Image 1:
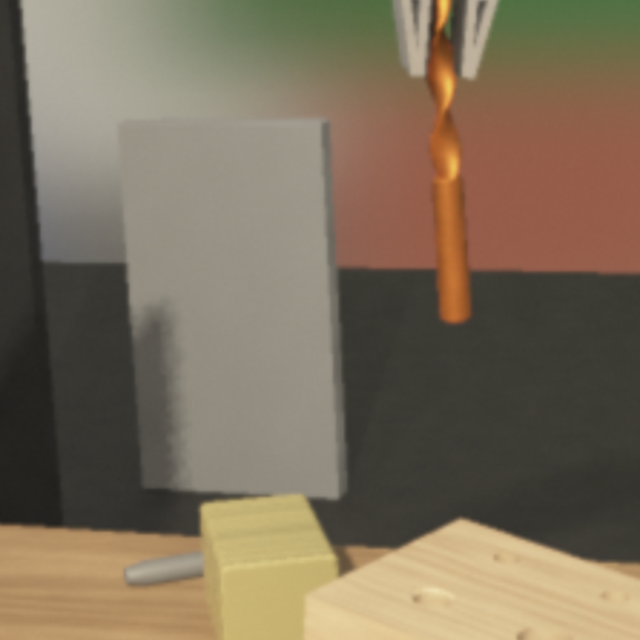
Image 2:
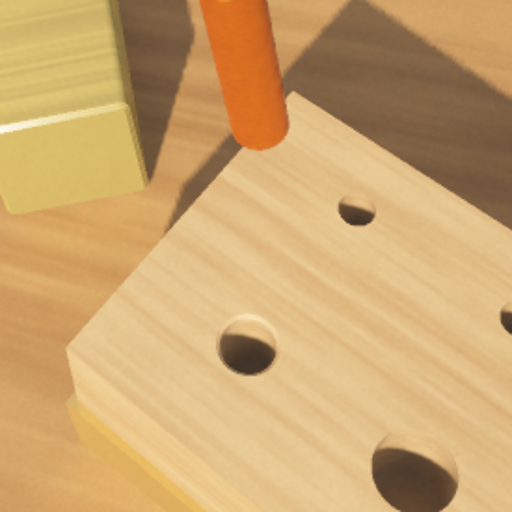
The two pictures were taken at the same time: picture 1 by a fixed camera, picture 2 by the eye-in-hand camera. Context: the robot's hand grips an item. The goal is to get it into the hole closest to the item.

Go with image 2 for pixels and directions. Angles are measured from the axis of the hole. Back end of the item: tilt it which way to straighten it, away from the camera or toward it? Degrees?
Away from the camera, 1.7°
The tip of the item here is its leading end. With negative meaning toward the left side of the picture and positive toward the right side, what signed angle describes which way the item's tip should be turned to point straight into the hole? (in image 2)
-7.6°
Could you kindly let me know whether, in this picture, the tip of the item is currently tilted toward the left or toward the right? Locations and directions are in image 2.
The tip is tilted toward the right.
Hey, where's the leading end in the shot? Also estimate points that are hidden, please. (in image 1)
(455, 318)
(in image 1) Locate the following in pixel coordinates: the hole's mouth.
(433, 598)
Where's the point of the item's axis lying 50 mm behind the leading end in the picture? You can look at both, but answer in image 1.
(444, 140)
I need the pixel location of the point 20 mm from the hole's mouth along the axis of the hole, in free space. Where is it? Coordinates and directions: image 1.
(438, 533)
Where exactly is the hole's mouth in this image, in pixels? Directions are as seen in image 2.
(248, 344)
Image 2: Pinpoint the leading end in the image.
(260, 127)
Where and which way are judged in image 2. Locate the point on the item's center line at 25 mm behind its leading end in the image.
(240, 34)
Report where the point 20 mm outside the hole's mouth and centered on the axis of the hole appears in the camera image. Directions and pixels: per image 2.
(250, 302)
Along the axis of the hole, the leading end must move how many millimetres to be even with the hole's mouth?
84.4 mm
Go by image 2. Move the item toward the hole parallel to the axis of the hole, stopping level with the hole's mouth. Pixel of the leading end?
(249, 348)
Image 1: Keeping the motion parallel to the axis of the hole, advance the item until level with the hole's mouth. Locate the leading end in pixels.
(433, 599)
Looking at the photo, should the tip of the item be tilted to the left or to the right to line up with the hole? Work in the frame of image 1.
To the left.
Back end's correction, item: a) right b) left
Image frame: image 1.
a
